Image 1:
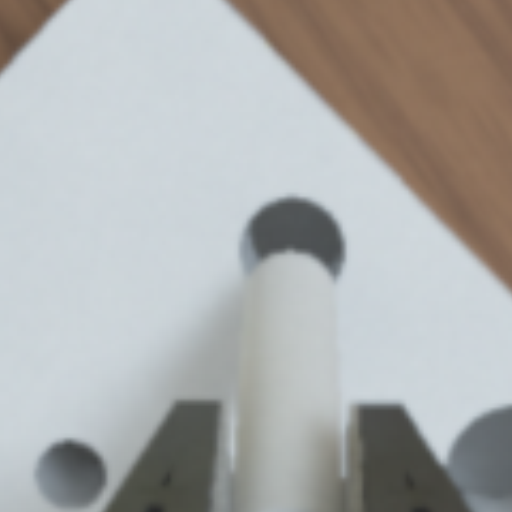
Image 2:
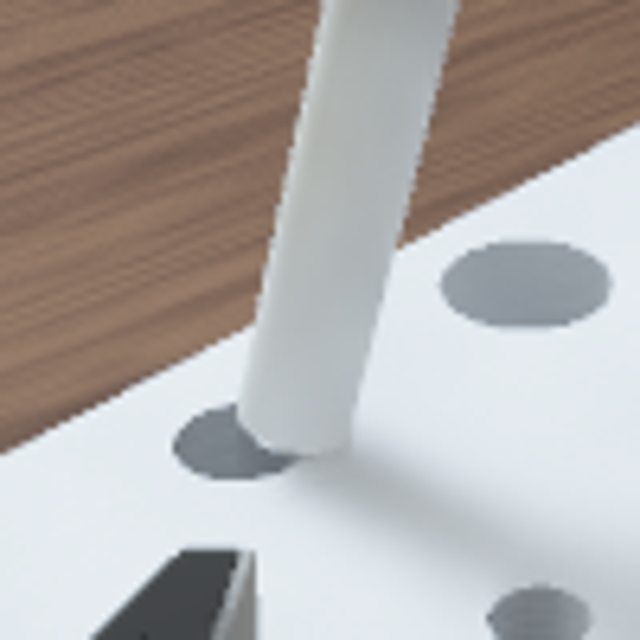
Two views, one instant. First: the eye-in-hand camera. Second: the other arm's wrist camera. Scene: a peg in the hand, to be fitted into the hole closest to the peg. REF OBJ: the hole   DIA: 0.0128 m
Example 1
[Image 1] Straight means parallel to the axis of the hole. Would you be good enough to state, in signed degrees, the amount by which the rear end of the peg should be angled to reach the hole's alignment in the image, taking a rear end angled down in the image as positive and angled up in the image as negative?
-15°

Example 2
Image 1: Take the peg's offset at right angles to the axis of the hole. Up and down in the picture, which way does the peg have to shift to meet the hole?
Up

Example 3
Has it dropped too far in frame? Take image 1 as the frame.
Yes
